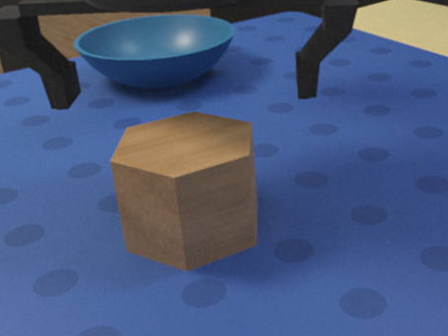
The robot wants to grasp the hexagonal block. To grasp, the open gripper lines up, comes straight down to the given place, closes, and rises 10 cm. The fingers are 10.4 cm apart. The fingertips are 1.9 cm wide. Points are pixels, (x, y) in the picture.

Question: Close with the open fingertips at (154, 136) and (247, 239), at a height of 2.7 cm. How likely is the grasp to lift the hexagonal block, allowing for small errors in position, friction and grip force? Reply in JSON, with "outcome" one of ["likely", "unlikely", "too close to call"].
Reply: {"outcome": "likely"}
